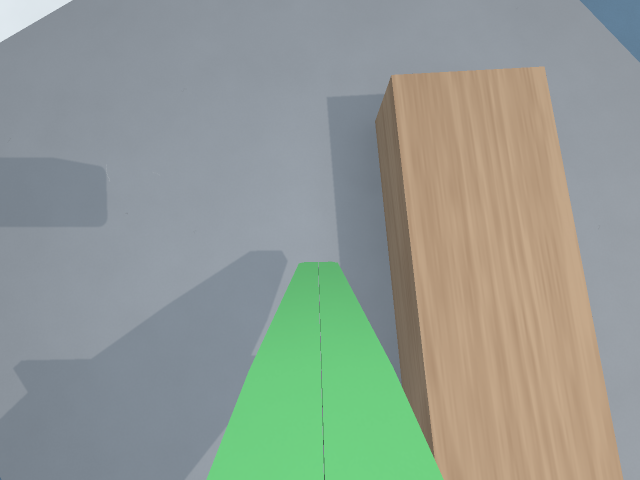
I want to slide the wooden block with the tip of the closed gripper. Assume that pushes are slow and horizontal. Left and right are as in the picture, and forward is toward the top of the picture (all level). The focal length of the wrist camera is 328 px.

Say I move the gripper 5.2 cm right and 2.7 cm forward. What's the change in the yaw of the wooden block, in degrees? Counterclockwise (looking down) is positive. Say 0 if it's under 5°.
-18

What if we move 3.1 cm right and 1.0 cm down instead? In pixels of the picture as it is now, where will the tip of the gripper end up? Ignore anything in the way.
(392, 267)

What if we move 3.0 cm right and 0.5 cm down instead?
(392, 267)

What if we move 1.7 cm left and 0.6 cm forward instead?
(273, 250)

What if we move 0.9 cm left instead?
(295, 265)

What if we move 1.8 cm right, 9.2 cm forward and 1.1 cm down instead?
(357, 69)

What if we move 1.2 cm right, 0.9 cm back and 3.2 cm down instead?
(343, 289)

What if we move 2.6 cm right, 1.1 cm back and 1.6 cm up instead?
(396, 294)
